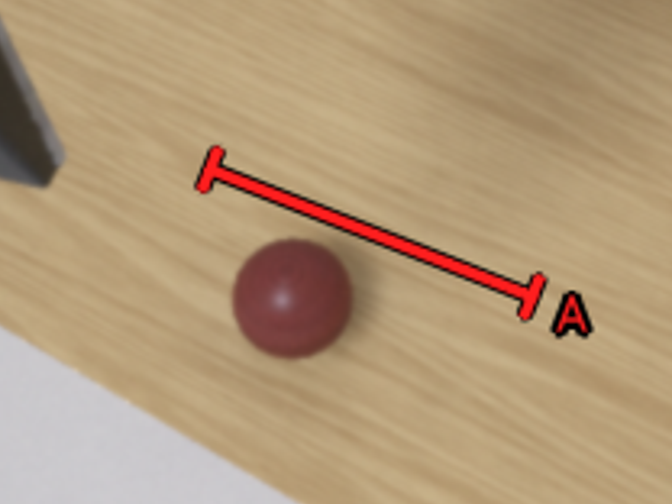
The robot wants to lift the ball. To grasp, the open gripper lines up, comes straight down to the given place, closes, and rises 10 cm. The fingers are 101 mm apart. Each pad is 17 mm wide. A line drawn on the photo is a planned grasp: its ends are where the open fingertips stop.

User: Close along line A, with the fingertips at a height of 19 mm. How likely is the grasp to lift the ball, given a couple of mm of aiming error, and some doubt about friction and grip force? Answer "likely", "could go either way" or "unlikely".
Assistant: unlikely
